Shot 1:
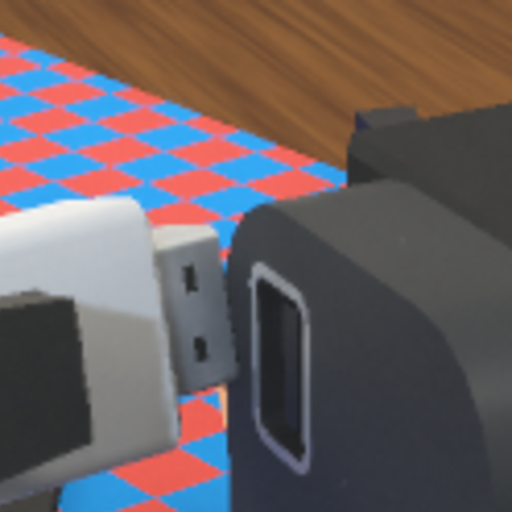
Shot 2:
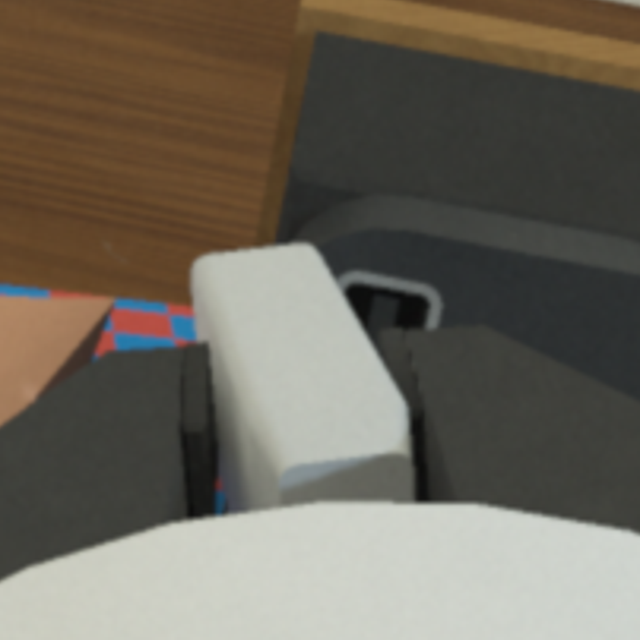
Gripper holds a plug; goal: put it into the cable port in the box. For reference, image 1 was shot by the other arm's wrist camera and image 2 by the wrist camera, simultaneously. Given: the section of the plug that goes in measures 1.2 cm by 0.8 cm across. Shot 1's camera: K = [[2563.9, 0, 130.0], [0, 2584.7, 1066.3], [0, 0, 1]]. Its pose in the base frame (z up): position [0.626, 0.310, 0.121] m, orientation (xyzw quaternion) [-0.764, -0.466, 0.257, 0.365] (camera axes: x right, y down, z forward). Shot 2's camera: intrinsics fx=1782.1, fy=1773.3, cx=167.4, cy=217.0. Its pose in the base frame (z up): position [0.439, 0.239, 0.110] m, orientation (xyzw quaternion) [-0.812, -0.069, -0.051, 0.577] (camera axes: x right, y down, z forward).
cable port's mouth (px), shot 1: (280, 369)
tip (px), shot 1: (201, 302)
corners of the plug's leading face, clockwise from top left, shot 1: (160, 224), (218, 224), (242, 382), (184, 377)
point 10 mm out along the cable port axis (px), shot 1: (159, 395)
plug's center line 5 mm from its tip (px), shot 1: (149, 317)
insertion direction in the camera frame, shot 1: [0.93, -0.27, 0.27]
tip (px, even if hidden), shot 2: (248, 314)
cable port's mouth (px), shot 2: (376, 346)
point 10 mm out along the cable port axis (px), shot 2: (375, 388)
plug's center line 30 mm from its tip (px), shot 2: (307, 453)
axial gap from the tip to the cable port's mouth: 1.1 mm
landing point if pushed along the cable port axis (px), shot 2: (248, 310)
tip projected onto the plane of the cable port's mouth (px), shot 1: (213, 300)
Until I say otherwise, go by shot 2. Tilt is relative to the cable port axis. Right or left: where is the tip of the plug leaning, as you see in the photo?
left
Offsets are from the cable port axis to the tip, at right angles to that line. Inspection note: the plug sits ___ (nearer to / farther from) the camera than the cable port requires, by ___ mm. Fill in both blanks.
Nearer to, 2.3 mm
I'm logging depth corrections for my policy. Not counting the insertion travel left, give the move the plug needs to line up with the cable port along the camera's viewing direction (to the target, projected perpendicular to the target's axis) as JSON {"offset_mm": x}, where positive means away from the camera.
{"offset_mm": 2.3}
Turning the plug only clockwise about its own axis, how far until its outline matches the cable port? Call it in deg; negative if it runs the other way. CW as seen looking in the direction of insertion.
14
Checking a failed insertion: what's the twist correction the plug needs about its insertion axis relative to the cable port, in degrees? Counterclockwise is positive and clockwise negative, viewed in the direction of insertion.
-14°
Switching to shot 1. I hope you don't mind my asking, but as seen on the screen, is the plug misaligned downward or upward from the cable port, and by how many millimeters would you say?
Upward, 6.0 mm
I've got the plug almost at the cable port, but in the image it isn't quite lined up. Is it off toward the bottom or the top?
top
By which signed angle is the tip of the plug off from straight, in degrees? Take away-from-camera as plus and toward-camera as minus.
+13°
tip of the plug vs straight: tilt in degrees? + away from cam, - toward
+13°
